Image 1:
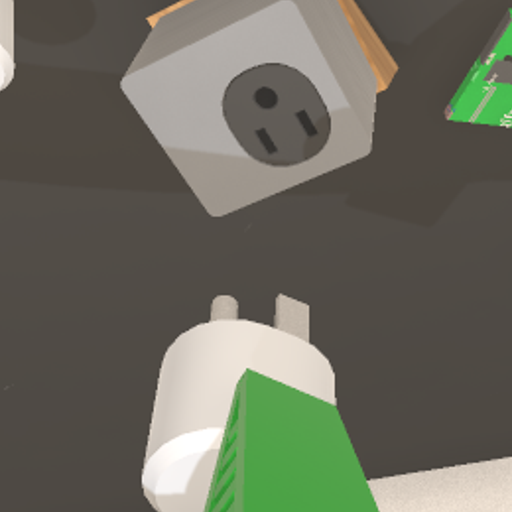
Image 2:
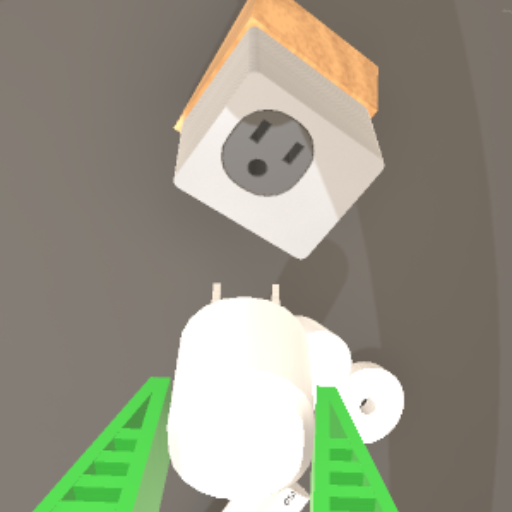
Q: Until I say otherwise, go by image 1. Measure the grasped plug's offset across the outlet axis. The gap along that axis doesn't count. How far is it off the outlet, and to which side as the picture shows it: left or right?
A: 5.9 mm to the right
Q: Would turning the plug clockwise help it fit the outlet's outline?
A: Yes.
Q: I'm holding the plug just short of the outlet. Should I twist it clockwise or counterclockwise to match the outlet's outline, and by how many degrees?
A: Clockwise, 34 degrees.
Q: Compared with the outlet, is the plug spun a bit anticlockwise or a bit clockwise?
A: anticlockwise
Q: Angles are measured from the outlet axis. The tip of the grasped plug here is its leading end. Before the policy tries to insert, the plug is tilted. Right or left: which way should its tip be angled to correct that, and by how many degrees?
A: Right, 6 degrees
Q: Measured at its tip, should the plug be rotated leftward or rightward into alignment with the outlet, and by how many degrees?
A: Rightward, 6°
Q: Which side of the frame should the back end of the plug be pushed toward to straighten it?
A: Left
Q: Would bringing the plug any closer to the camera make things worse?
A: Yes
